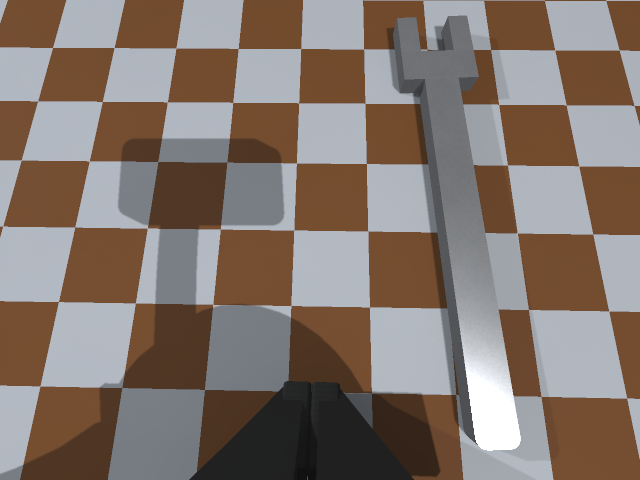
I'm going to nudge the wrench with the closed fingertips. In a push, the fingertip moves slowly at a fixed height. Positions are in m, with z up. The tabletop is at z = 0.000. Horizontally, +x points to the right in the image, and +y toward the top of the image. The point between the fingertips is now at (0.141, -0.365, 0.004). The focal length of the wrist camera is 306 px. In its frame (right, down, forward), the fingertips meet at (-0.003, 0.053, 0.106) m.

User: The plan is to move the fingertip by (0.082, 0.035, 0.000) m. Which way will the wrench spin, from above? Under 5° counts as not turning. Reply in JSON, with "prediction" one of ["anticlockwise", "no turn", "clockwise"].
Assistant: {"prediction": "anticlockwise"}
